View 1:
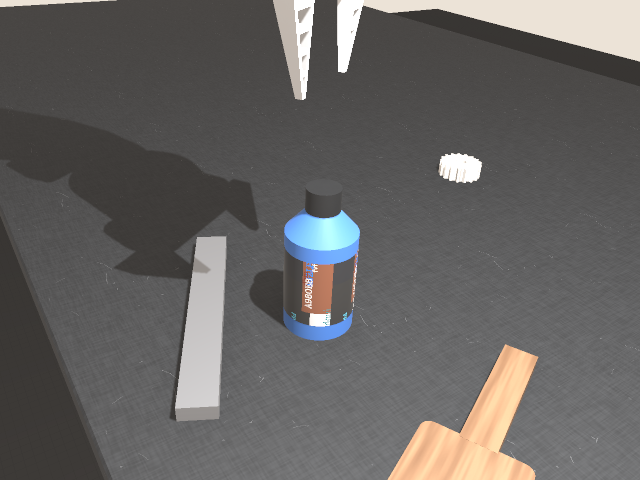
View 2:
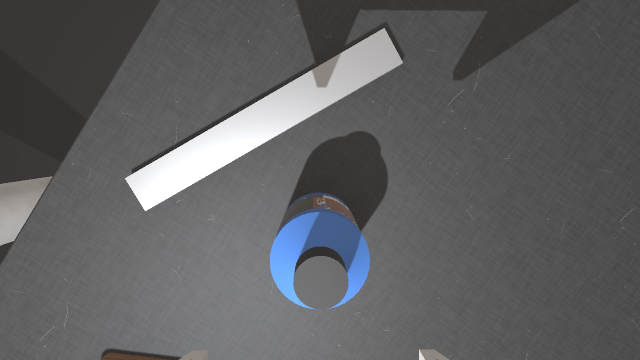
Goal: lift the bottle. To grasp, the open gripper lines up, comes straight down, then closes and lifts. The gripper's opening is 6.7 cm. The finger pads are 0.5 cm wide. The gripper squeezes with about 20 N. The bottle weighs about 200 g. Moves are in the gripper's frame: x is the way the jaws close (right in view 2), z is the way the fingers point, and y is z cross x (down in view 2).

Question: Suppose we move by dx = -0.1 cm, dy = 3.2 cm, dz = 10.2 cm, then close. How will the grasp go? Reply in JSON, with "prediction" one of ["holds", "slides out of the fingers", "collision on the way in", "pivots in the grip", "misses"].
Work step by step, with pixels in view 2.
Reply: Open fingertips: (253, 317) and (371, 317)
Their height above the table: 10.2 cm
Way in: clear.
Between the pads: nothing. They close 0.9 cm to the side of it.
Answer: {"prediction": "misses"}

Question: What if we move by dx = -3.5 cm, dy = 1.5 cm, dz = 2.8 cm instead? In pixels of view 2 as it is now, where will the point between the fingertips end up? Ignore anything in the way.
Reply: (223, 357)

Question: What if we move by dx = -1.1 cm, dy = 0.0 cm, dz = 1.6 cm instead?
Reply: (282, 334)

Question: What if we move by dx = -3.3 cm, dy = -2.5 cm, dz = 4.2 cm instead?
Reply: (232, 246)
